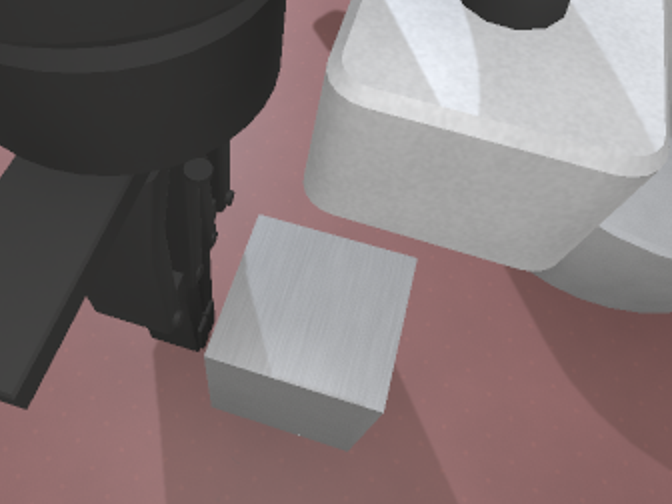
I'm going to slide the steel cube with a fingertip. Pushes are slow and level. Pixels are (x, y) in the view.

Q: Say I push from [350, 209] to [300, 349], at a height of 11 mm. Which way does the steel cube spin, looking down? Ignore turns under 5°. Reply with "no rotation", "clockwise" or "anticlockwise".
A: no rotation
